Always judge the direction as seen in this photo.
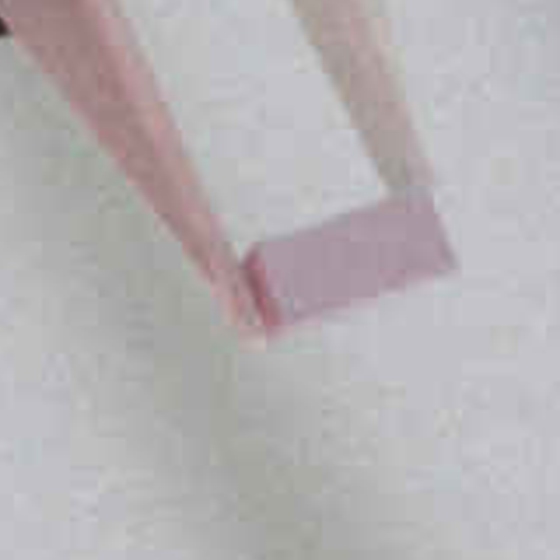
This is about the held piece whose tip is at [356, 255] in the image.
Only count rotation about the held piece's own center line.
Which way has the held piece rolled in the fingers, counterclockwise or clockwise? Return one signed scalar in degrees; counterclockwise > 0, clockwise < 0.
-6
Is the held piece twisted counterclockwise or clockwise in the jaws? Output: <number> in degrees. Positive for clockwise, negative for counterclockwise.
6
